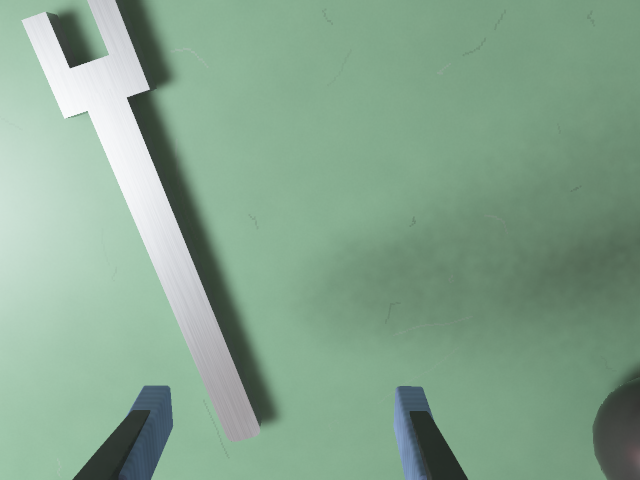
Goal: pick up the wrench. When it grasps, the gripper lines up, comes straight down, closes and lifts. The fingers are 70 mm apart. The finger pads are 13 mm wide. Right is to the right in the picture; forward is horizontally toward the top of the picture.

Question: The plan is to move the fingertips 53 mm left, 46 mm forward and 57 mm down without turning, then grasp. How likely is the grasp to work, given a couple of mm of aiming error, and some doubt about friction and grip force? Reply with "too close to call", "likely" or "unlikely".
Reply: too close to call
